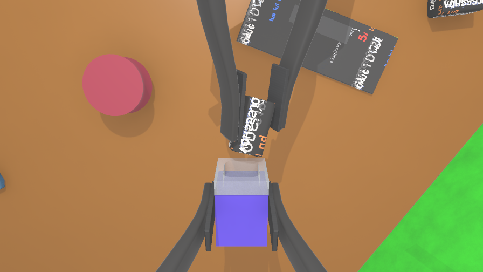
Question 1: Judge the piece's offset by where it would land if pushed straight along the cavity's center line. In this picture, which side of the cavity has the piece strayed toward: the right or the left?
It has strayed toward the right.

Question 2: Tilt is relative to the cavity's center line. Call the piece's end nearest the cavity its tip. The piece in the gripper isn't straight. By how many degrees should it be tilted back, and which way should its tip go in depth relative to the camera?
16°, tip away from the camera

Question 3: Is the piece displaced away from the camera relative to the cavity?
Yes

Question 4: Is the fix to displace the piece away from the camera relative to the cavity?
No

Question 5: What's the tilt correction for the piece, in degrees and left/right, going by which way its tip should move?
14° right

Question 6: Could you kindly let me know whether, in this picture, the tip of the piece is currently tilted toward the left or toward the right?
The tip is tilted toward the left.

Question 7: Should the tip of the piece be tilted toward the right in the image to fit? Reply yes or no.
yes
